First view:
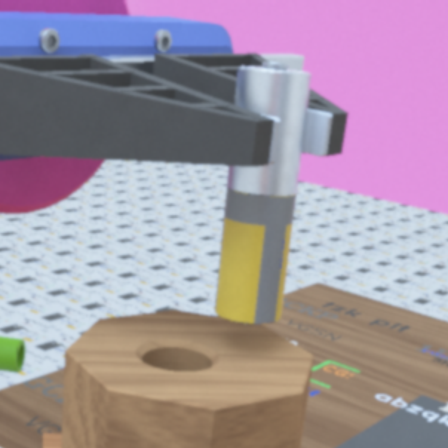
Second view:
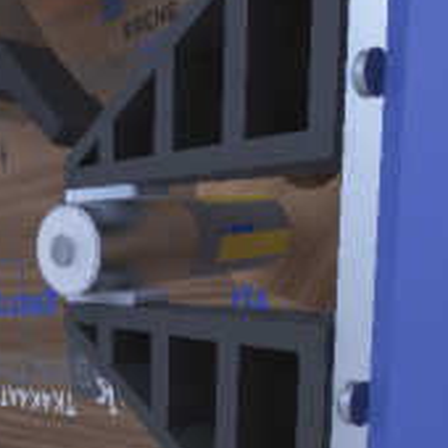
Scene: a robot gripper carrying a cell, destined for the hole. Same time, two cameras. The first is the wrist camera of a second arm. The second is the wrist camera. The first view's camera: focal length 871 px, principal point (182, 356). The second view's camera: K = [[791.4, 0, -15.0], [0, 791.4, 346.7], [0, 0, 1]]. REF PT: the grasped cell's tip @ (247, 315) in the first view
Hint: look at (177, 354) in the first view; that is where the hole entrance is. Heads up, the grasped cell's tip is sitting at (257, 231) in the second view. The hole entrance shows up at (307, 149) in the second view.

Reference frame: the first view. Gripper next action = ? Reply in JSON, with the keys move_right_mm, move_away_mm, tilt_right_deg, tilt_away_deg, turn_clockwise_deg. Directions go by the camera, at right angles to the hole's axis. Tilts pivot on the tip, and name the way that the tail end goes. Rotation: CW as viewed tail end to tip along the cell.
{"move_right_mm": -13.8, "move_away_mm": -7.8, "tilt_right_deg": 0, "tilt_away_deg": -3, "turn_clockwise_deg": 0}
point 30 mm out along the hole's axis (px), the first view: (189, 213)
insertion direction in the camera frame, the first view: [-0.08, 0.92, 0.38]
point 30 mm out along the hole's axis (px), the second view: (202, 143)
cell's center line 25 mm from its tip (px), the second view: (171, 240)
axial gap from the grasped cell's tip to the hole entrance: 8 mm
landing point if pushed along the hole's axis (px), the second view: (280, 230)
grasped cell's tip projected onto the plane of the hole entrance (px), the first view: (243, 347)
